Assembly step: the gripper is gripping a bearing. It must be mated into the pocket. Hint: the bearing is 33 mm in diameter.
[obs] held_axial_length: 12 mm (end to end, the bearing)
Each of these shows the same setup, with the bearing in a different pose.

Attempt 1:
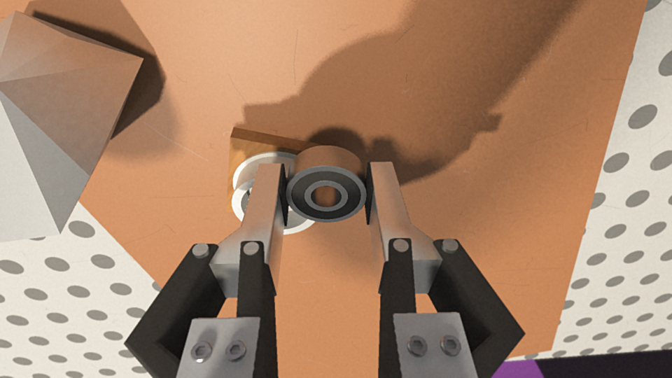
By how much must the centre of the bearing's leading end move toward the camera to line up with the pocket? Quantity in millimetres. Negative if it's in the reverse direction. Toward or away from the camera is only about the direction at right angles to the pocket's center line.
-24

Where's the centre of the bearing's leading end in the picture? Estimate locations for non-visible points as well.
(326, 176)

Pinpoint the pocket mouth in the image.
(276, 207)

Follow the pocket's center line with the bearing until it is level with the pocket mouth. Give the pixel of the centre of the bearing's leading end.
(326, 173)

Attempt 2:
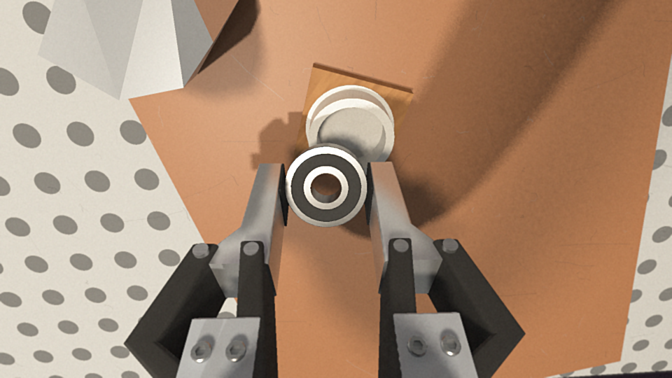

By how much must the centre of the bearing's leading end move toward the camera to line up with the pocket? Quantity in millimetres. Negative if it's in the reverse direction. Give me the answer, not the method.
7

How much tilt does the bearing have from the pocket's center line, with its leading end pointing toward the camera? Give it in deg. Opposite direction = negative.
-19

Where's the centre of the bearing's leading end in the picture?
(326, 181)

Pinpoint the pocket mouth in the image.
(351, 140)

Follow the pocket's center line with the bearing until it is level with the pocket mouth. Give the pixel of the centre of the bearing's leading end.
(327, 154)
